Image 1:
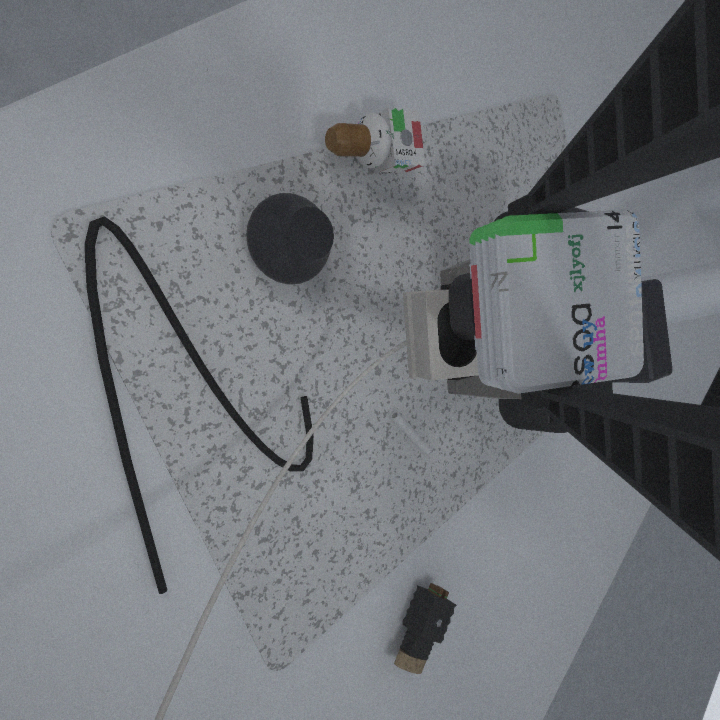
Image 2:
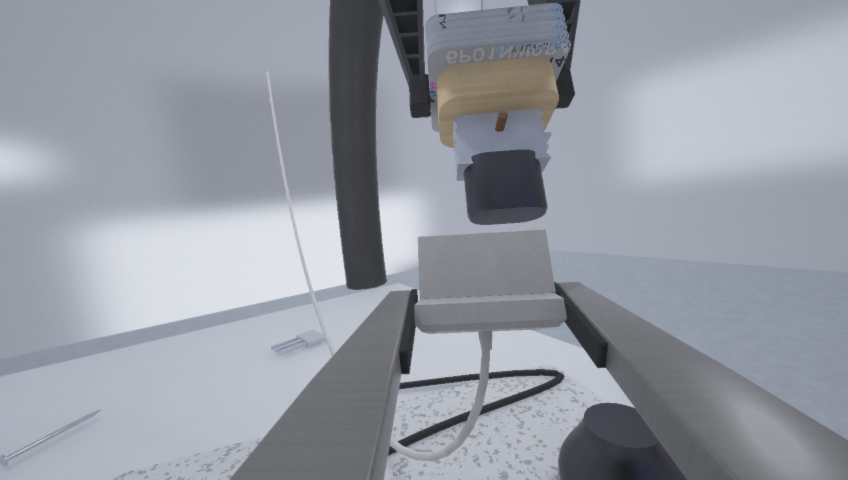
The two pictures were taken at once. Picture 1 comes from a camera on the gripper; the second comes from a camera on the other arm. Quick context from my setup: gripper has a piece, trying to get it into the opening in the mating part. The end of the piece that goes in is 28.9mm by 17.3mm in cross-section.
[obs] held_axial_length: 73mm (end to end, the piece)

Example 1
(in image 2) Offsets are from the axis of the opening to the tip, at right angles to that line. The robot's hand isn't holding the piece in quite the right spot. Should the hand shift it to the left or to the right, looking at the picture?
It should shift it to the left.
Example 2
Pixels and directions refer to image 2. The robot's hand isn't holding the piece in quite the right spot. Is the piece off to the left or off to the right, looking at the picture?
It's off to the right.
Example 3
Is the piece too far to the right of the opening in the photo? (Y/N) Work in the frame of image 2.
Y
